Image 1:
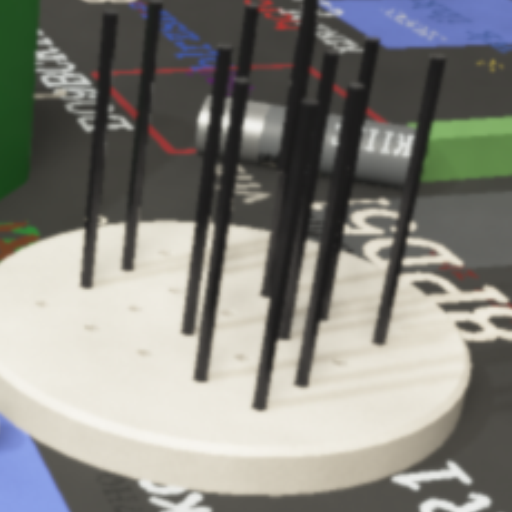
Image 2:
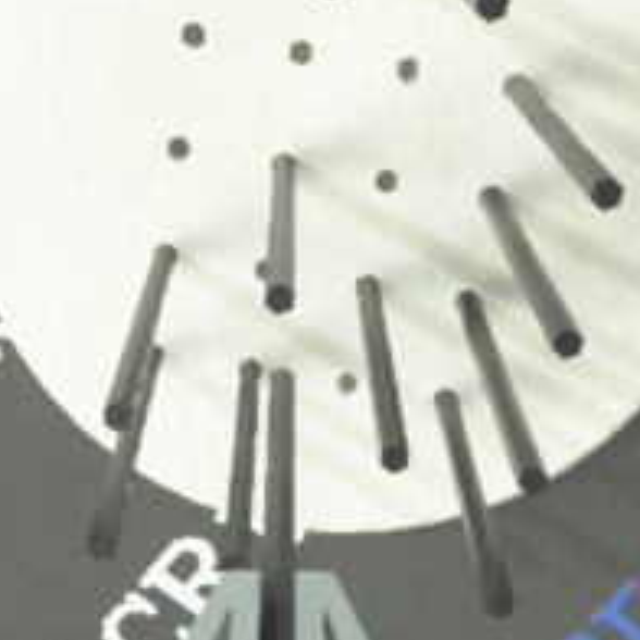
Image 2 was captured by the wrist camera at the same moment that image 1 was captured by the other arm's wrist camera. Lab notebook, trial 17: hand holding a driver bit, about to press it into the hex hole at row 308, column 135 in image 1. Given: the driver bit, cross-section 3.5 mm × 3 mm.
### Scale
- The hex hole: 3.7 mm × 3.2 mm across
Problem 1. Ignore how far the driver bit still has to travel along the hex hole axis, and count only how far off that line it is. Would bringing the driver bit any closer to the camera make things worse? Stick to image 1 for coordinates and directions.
Yes
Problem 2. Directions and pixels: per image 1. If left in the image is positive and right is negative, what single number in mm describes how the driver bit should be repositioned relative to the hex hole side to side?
+27.4 mm
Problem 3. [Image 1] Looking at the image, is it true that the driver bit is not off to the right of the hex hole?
No
